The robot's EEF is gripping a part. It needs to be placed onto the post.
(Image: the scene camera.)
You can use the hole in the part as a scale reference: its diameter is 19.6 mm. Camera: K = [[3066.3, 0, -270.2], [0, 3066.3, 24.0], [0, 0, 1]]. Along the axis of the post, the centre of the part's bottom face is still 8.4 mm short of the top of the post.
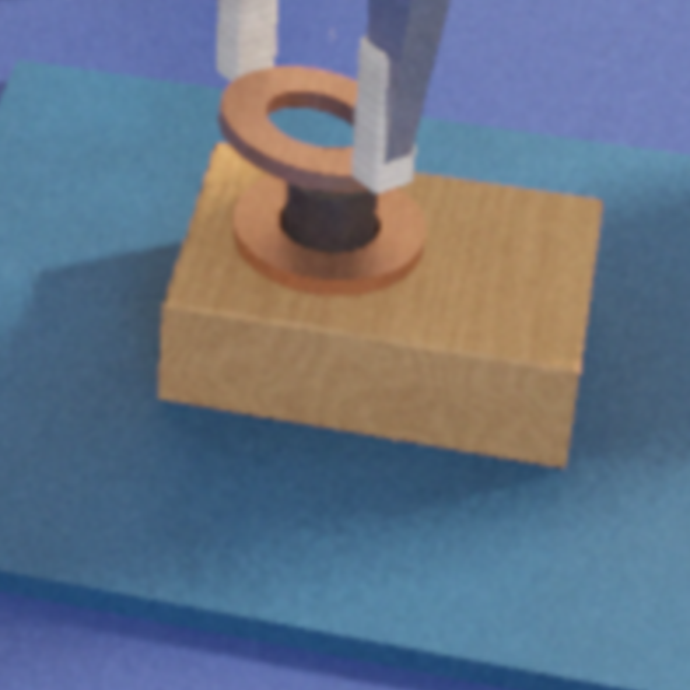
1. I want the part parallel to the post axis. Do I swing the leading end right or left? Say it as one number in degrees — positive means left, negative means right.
-9
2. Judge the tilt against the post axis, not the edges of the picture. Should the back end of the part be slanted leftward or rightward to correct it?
It should be slanted leftward.
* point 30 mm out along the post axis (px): (344, 40)
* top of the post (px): (333, 173)
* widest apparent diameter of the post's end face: 94 px
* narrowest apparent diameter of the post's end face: 54 px
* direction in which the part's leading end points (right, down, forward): [-0.12, 0.84, 0.52]
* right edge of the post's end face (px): (380, 177)
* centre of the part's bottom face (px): (312, 137)
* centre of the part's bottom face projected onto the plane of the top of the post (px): (309, 173)
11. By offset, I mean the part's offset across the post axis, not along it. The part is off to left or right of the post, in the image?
Left
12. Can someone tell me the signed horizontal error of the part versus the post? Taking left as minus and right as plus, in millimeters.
-4.3 mm
